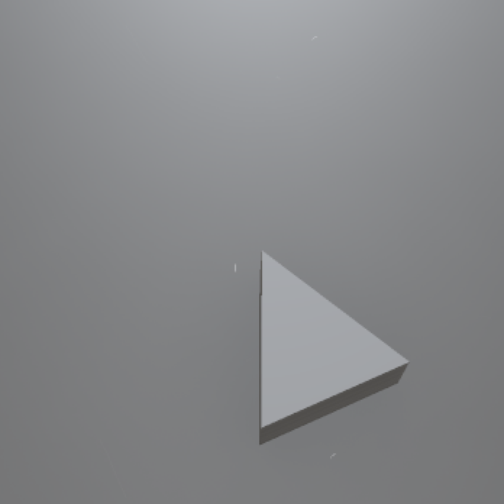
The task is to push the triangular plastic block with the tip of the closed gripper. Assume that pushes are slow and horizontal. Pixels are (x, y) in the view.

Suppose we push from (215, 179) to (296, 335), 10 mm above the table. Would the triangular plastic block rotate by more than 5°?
No
